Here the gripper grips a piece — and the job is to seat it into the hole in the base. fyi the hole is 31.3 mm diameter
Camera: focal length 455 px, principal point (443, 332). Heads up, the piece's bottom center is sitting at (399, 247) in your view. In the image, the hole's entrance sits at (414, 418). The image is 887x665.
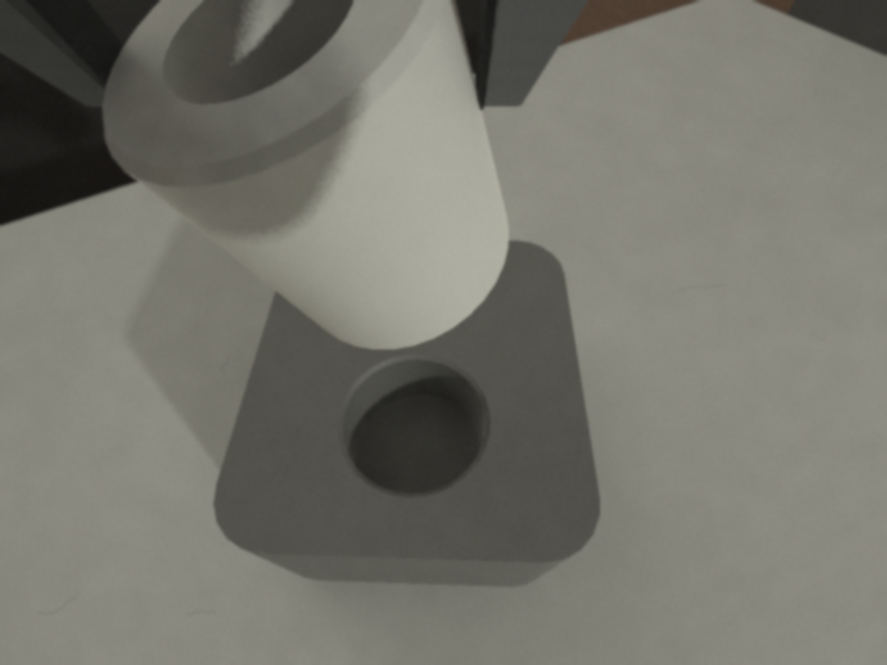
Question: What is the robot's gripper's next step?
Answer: Tilt the piece's upper end 17° right and 8° away from the camera, pivoting on its bottom. Move the piece 1 mm left and 5 mm towards the camera. Then guide it straight in.
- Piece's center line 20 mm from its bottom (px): (329, 137)
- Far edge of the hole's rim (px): (406, 358)
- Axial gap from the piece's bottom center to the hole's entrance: 47 mm
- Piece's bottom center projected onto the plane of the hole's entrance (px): (416, 396)
